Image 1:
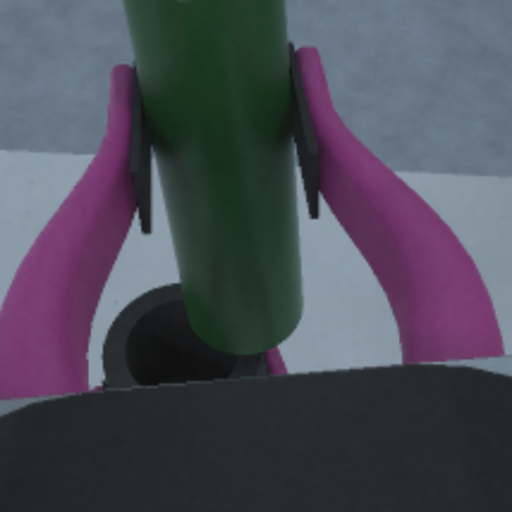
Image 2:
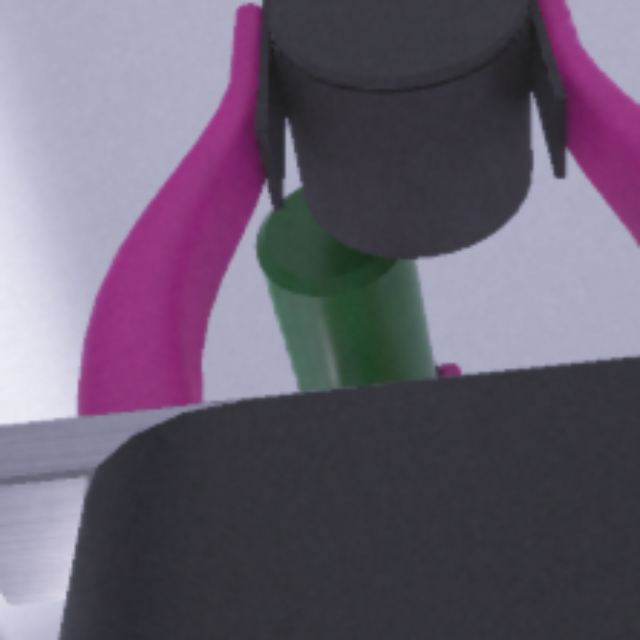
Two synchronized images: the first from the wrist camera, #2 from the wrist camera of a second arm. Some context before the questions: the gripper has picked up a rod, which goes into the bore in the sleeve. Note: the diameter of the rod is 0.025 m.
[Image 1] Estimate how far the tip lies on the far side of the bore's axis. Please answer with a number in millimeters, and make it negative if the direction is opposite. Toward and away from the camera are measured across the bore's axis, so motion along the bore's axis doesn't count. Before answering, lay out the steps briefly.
Image 1: tip at (245, 307), bore at (182, 347)
Image 2: tip at (330, 225), bore at (416, 170)
Let g be the gap along the axis, d the offset away from image 1's camera, and s the offset to the right in image 1
s ≈ 14.5 mm
In image 1 it looks 5.7 mm out along the axis: 0.56 g + 0.83 d - 0.05 s = 5.7
In image 2 it looks 7.1 mm out along the axis: 0.71 g - 0.69 d + 0.13 s = 7.1
Solving: g = 9.0 mm, d = 1.7 mm
Answer: 1.7
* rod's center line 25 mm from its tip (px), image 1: (235, 233)
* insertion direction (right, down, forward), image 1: [0.09, 0.78, 0.63]
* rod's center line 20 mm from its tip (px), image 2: (349, 305)
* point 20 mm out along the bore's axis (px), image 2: (426, 256)
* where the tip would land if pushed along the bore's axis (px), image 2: (322, 185)
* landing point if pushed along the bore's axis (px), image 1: (247, 332)
